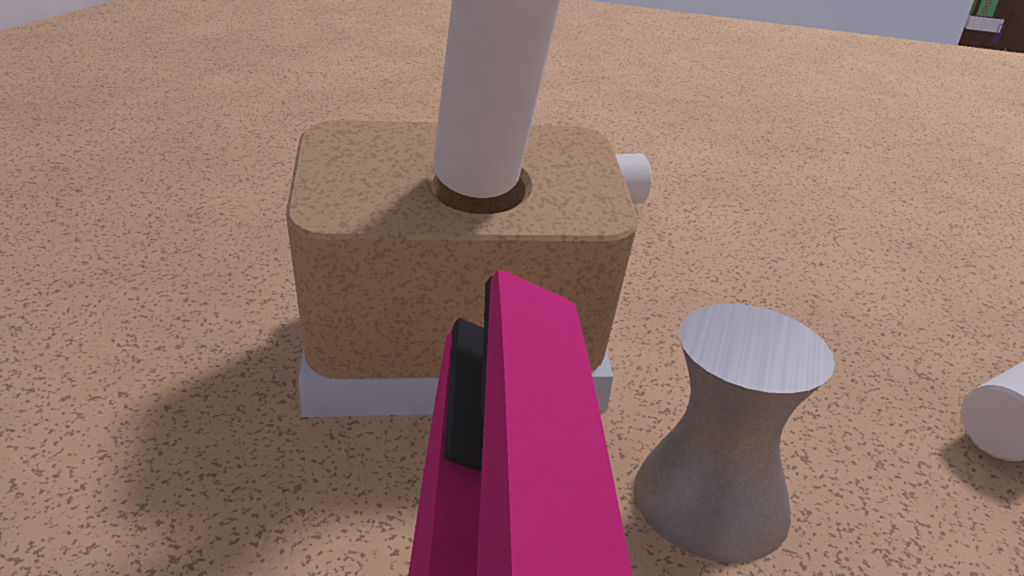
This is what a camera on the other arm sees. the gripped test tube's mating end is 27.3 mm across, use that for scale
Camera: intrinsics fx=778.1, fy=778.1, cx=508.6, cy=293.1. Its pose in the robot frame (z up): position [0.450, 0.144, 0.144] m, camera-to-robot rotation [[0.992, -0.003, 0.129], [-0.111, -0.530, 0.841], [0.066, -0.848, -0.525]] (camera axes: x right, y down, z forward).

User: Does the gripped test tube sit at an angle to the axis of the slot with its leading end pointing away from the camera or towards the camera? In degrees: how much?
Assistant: away, 9 deg
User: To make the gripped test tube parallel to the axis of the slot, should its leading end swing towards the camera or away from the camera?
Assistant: towards
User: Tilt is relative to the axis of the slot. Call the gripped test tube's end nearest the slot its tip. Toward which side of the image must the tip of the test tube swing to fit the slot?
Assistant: Right
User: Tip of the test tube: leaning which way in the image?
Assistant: Left
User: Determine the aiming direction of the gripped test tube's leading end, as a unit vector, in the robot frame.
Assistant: [-0.06, 0.35, -0.94]
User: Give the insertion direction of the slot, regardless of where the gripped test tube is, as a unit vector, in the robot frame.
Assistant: [0.00, 0.19, -0.98]
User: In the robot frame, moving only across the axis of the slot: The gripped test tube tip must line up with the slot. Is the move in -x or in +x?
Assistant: +x
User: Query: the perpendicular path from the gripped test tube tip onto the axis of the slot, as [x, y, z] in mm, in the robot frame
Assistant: [1.4, 1.6, 0.3]
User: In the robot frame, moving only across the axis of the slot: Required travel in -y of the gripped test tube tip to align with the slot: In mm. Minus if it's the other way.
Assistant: -1.6
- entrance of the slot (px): (479, 181)
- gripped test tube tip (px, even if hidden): (476, 168)
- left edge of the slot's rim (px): (432, 177)
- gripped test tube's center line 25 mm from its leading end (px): (487, 104)
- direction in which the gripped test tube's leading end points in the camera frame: [-0.16, 0.61, 0.78]
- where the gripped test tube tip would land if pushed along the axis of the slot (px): (475, 184)
